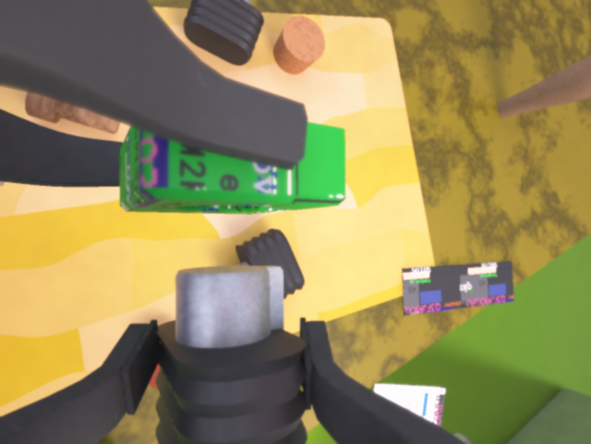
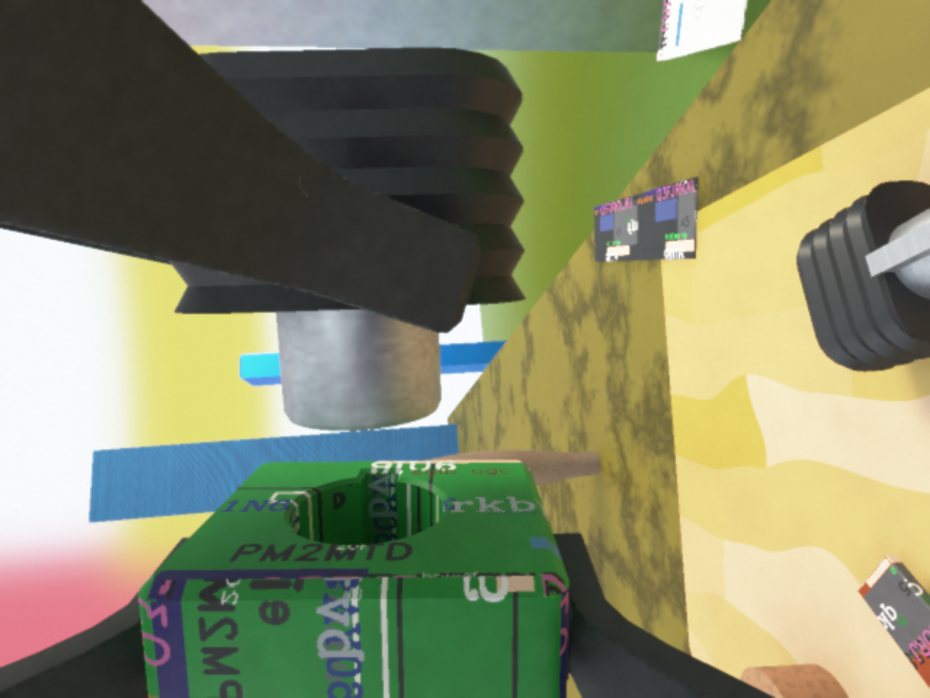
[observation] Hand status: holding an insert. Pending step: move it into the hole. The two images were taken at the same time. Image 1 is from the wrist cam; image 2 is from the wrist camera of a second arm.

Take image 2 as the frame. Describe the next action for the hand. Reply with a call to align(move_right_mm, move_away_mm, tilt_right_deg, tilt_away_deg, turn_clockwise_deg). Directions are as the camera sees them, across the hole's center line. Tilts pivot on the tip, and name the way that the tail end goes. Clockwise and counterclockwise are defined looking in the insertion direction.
align(0.0, 0.0, 1, 0, 1)

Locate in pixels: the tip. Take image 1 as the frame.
(223, 269)

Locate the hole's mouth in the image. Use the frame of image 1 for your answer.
(223, 208)

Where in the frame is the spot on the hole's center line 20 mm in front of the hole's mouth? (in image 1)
(223, 285)

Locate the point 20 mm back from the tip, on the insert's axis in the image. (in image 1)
(224, 346)

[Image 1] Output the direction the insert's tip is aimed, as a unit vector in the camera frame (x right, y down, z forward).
[-0.02, -1.00, 0.05]

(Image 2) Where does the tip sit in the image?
(364, 409)

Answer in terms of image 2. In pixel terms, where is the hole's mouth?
(368, 505)

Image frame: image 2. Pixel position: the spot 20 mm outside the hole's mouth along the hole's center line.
(364, 383)

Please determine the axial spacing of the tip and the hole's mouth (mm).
15.8 mm

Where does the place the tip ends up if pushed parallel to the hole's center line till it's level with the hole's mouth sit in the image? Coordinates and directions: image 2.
(368, 505)

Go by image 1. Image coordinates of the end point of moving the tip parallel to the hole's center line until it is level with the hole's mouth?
(223, 208)

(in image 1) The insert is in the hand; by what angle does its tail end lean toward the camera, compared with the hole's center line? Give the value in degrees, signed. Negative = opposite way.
1
